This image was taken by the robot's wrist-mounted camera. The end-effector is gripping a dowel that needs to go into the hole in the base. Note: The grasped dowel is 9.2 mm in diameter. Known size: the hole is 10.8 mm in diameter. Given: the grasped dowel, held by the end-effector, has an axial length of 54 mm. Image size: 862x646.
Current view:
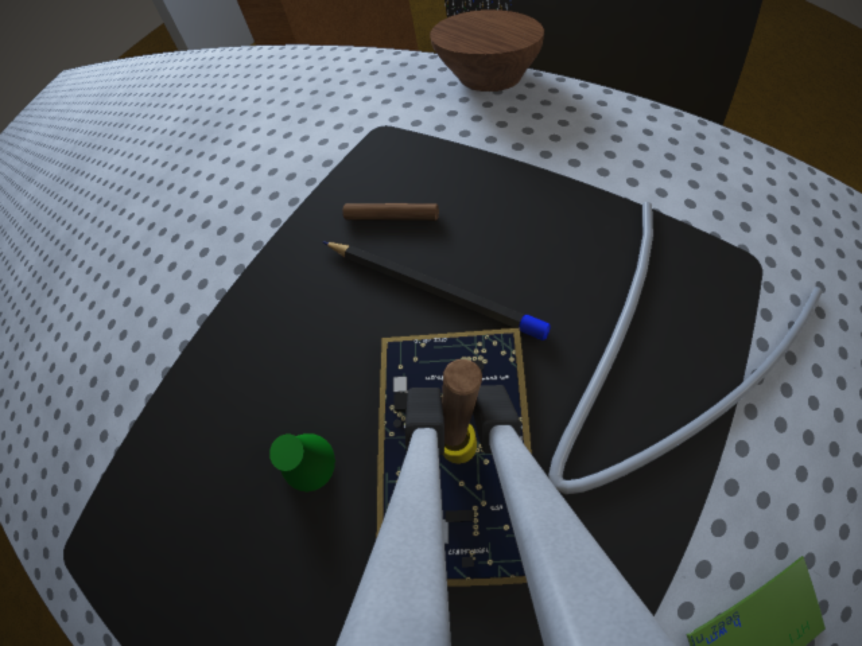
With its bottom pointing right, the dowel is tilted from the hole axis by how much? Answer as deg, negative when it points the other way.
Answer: -8
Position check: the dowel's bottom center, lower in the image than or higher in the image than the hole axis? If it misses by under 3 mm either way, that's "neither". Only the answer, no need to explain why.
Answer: neither
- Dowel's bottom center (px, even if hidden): [452, 433]
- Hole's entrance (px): [455, 436]
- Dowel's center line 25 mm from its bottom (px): [456, 412]
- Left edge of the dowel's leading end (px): [441, 433]
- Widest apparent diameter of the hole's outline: 30 px
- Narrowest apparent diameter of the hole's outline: 28 px
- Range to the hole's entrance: 16.3 cm
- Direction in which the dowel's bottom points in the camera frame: [0.00, 0.48, 0.88]
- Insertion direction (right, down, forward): [0.14, 0.47, 0.87]
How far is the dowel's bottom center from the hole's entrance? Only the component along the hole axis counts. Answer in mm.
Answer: Unclear from nearly end-on: about 4 to 22 mm. A side view would help.
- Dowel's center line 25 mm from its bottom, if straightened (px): [444, 413]
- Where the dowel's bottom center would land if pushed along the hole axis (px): [454, 437]
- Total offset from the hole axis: 0 mm
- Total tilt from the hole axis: 8°
